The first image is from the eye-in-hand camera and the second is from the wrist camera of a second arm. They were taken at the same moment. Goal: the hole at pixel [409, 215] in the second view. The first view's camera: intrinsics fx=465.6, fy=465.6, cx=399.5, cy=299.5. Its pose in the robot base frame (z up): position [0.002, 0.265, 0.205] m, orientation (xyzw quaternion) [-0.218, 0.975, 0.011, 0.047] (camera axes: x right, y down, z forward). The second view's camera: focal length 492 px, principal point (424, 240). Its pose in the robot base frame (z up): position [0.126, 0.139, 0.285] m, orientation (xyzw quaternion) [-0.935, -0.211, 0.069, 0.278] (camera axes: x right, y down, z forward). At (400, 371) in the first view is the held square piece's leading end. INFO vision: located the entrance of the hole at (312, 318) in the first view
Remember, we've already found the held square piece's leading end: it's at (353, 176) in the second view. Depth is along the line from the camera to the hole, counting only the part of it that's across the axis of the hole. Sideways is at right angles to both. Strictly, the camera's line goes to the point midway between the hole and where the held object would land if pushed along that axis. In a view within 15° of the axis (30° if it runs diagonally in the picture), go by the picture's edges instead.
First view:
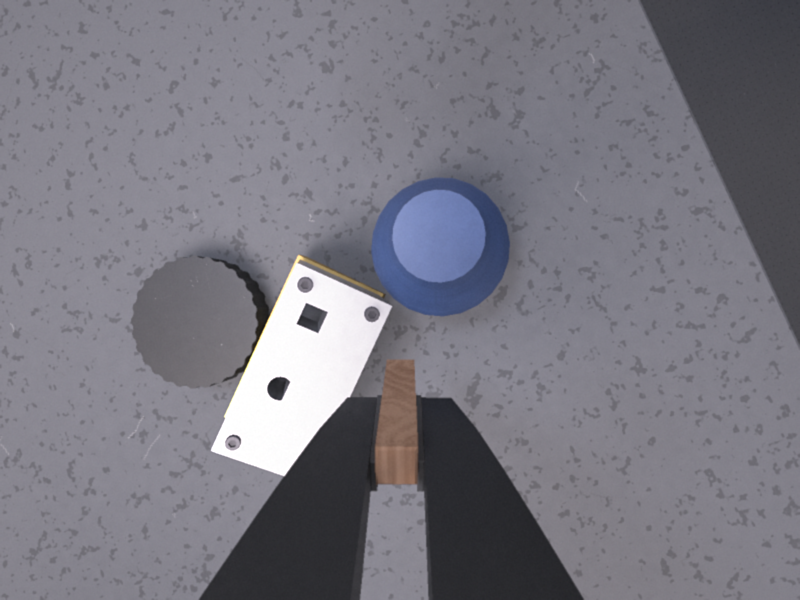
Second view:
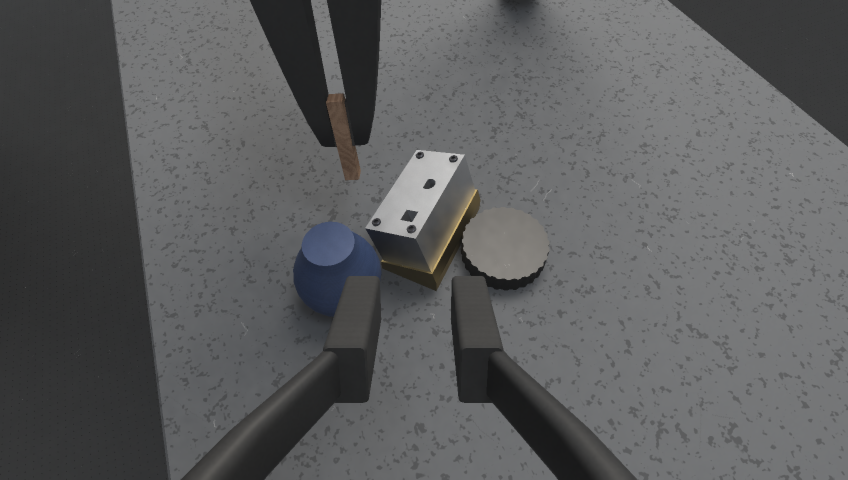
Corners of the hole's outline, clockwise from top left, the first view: (305, 302), (328, 311), (318, 333), (295, 324)
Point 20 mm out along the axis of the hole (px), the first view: (311, 329)
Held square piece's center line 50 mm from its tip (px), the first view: (396, 466)
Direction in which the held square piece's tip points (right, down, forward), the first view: [0.02, -0.22, 0.98]
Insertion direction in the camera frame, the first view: [-0.18, -0.13, 0.98]
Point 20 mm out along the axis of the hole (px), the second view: (398, 192)
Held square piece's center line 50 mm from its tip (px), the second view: (335, 97)
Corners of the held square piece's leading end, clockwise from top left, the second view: (348, 172), (360, 172), (358, 179), (346, 180)
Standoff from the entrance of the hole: 28 mm
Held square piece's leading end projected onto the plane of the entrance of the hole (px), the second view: (370, 208)
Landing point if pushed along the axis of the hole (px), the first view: (386, 349)
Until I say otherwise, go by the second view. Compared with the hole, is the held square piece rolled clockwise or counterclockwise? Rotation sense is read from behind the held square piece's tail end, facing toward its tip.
Counterclockwise
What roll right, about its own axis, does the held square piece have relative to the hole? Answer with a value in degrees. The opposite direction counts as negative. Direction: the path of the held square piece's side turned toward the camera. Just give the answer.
26
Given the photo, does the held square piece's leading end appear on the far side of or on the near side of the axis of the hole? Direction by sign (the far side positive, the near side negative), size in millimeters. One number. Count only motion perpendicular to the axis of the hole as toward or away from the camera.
21
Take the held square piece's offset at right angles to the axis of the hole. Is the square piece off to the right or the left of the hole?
It's off to the left.
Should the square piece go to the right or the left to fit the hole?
It should go to the right.
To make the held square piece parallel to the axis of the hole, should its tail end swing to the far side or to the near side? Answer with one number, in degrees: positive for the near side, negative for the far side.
0
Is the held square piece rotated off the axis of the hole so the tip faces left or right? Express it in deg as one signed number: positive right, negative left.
-12
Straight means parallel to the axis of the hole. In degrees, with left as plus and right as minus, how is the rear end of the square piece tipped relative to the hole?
-12°
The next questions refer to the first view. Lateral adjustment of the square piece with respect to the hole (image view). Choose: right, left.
Left
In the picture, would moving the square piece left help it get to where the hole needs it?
Yes
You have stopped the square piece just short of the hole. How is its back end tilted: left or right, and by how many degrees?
Left, 11°
